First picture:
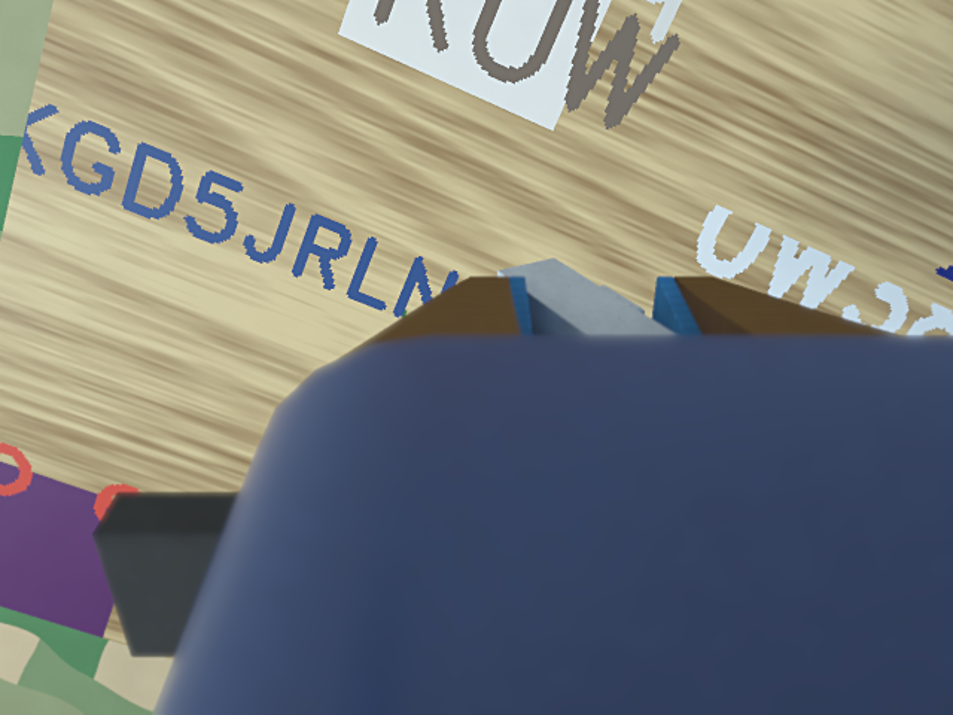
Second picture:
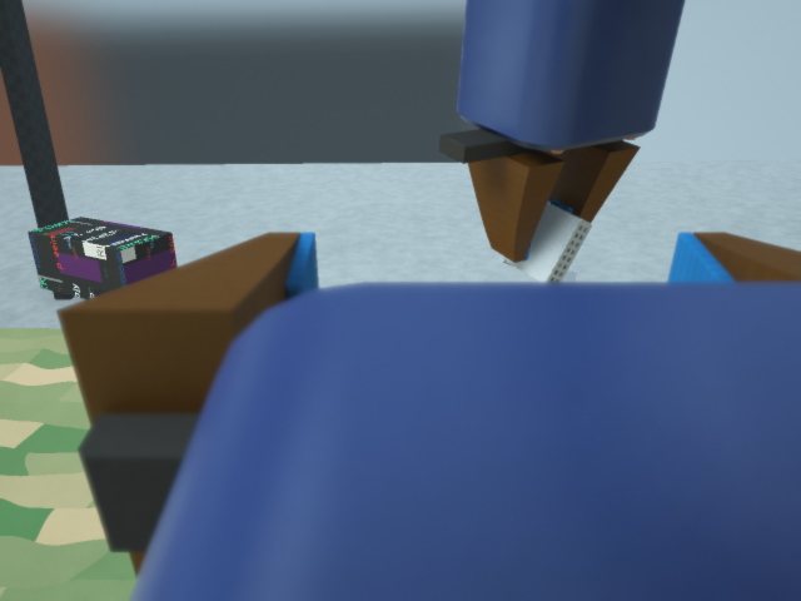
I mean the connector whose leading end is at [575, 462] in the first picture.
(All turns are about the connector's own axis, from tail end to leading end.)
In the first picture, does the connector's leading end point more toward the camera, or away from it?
away
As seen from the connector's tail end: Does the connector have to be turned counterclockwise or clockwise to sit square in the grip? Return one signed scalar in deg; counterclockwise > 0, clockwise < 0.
-28
